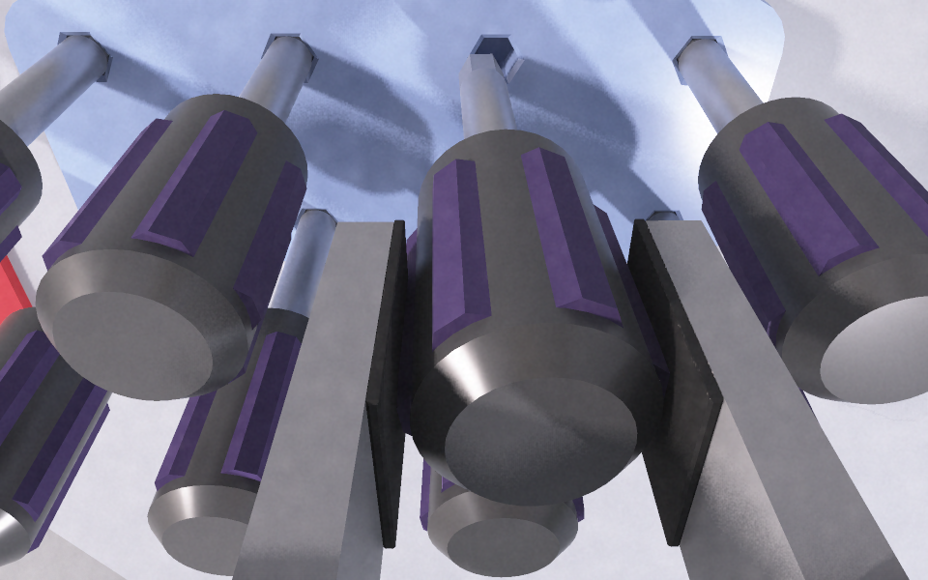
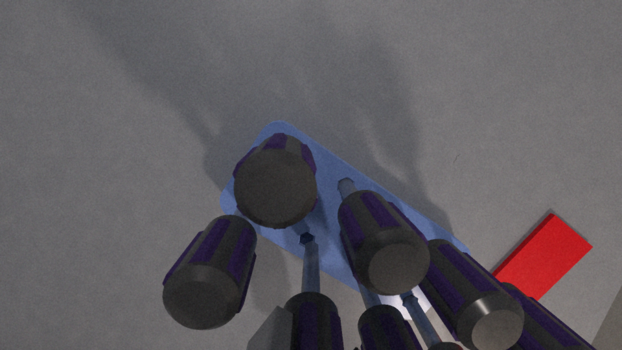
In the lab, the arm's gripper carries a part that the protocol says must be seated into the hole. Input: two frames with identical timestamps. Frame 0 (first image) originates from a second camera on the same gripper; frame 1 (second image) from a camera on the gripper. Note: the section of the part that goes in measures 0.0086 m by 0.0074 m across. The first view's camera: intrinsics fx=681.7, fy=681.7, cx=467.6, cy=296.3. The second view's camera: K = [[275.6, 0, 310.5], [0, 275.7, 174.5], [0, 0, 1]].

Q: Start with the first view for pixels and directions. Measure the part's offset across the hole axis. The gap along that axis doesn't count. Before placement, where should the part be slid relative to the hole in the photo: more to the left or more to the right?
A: It should be slid more to the right.
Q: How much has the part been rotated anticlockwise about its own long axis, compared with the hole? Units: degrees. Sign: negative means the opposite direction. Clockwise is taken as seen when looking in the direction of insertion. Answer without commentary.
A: 0
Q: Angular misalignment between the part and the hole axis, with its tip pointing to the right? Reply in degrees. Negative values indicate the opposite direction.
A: -3
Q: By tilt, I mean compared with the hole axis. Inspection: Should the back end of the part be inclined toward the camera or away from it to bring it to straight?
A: The back end should be inclined 3° away from the camera.
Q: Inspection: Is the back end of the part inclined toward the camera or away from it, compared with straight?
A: The back end is inclined 3° toward the camera.
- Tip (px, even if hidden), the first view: x=480, y=72
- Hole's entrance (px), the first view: x=495, y=59
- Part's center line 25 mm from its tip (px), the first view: x=489, y=124
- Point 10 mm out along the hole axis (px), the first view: x=497, y=80
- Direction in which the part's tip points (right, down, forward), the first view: [-0.04, -0.60, 0.80]
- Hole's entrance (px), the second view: x=306, y=239
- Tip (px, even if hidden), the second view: x=311, y=246
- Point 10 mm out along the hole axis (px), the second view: x=307, y=248
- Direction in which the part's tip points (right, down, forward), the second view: [0.01, -0.27, 0.96]
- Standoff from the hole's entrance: 5.9 mm
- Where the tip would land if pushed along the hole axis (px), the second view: x=311, y=241
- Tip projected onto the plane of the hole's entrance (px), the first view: x=480, y=60
